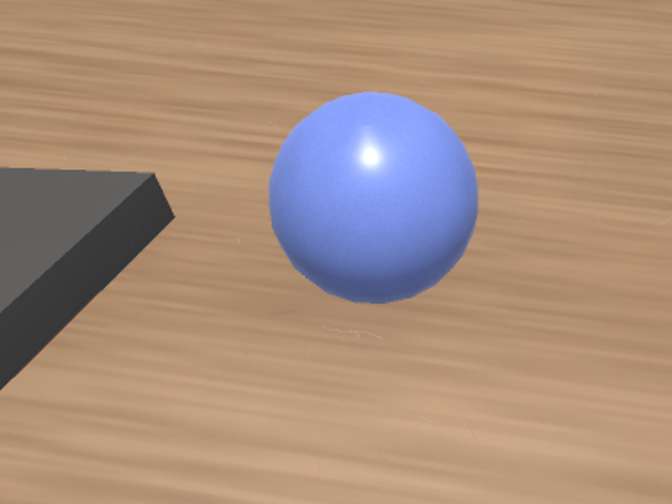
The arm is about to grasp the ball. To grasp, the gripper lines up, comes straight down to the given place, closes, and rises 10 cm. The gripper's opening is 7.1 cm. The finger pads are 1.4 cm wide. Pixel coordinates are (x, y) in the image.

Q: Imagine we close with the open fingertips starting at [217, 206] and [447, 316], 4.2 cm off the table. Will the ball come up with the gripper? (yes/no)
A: no
